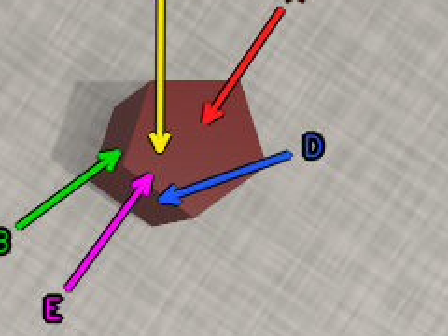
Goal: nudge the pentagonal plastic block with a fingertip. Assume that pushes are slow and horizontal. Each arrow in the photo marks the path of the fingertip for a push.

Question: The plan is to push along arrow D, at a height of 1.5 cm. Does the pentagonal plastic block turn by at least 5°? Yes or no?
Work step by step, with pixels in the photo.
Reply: The push goes from (288, 154) to (162, 199).
In the photo, it goes mostly left.
The center of mass is at (172, 152). Projected to the push's height, it's at (167, 154).
The push's line passes below the center of mass.
Pushing left, below the center of mass, turns it clockwise.
Answer: Yes
